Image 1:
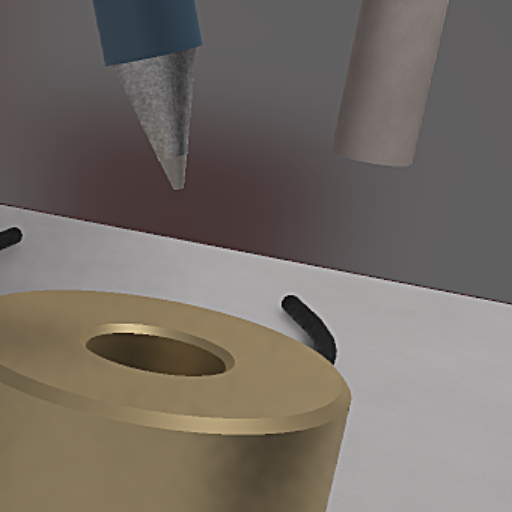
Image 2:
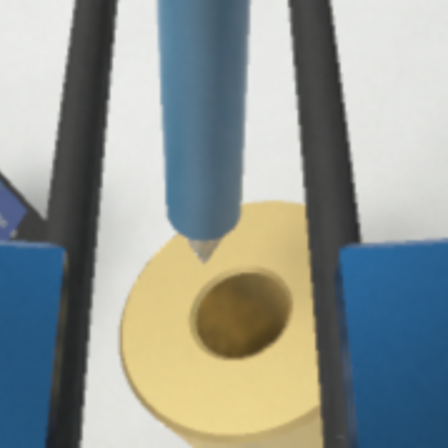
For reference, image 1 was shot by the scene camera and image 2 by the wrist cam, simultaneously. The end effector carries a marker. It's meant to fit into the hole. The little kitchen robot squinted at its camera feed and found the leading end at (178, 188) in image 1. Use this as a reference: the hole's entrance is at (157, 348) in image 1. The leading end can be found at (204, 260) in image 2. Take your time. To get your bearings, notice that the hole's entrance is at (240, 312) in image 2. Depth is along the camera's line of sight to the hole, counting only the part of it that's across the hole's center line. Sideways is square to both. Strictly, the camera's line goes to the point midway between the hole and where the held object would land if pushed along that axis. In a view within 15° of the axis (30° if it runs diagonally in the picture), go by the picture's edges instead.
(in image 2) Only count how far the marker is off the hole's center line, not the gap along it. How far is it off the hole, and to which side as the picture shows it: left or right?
1 mm to the right
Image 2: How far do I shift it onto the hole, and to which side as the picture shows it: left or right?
1 mm to the left
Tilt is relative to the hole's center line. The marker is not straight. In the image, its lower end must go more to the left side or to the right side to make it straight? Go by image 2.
right
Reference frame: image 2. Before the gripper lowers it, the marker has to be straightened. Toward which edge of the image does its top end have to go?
Left
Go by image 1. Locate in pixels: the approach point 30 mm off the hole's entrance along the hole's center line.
(192, 150)
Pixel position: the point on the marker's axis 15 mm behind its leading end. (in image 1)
(159, 84)
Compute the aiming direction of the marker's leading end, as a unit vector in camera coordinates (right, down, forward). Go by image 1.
[0.21, 0.95, 0.24]
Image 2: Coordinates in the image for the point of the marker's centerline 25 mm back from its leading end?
(203, 192)
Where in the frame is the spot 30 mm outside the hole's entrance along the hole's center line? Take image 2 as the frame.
(189, 252)
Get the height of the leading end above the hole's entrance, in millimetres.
24
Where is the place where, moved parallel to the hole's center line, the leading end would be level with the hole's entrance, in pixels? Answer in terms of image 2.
(243, 309)
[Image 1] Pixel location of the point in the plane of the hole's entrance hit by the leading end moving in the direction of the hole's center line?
(150, 348)
